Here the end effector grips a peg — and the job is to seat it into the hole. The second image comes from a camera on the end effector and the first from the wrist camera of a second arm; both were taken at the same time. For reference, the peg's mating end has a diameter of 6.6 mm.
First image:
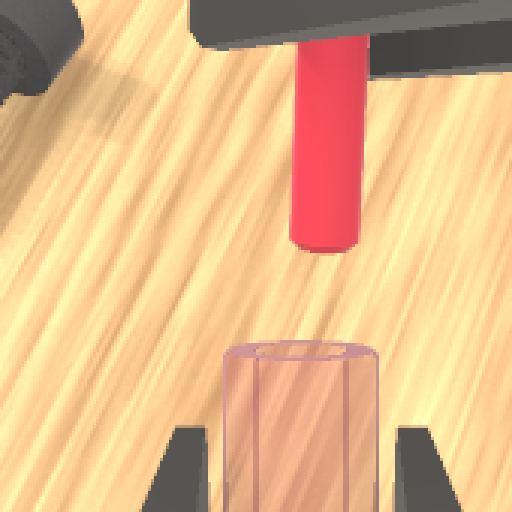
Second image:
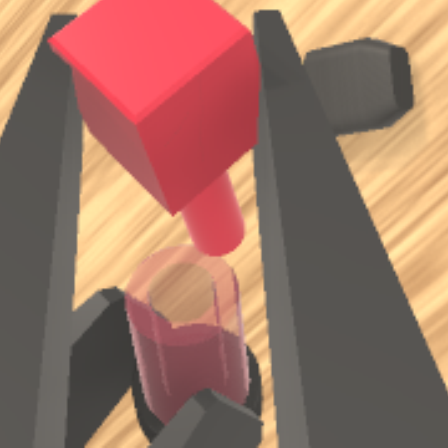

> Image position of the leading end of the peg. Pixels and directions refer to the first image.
[324, 247]
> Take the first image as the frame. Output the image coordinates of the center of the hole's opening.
[301, 350]
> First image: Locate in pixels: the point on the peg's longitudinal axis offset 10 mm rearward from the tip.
[328, 140]
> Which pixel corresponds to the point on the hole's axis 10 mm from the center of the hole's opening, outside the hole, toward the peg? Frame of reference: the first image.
[301, 238]
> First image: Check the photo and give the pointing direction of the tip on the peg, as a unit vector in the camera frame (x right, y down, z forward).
[-0.04, 0.98, 0.22]
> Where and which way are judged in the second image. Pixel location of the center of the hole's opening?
[181, 291]
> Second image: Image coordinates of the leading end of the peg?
[219, 233]
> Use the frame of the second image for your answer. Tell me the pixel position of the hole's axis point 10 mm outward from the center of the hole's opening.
[173, 241]
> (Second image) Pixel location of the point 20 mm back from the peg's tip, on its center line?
[185, 141]
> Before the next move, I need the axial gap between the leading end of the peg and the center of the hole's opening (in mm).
8.9
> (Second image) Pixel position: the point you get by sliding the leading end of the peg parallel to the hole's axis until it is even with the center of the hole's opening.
[224, 278]
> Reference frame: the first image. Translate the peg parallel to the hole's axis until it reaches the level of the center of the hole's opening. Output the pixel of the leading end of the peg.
[324, 342]
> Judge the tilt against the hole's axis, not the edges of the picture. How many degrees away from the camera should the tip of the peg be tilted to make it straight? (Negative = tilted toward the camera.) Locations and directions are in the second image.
-7°
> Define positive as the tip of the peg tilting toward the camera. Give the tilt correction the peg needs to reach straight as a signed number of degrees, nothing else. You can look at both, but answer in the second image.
7
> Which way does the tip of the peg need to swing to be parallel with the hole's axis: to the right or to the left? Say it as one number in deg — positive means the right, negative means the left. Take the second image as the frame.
-7
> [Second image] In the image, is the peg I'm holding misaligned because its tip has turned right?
Yes
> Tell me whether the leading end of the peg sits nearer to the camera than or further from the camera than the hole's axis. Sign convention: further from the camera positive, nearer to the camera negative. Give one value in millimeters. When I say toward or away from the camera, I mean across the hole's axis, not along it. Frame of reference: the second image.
+0.9
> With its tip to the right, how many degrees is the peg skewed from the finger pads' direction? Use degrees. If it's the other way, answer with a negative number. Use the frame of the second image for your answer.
+12
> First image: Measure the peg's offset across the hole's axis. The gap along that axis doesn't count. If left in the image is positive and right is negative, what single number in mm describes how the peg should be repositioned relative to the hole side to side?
+2.1 mm
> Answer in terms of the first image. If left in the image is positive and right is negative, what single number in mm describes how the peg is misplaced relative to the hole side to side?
-2.1 mm
